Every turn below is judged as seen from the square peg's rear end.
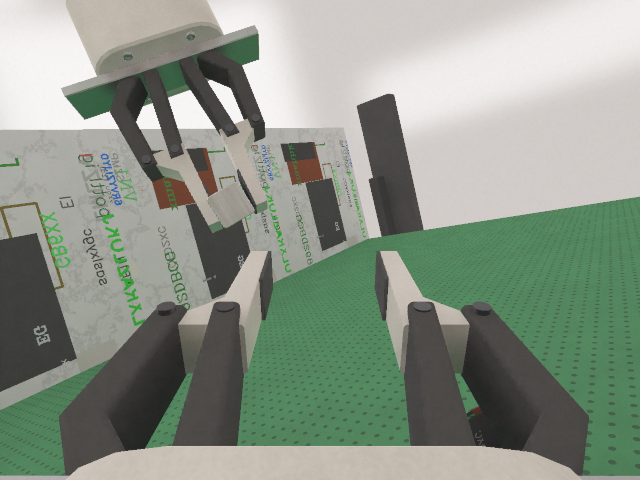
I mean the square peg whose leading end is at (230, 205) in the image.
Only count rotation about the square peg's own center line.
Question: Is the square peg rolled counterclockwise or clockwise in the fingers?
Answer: Clockwise
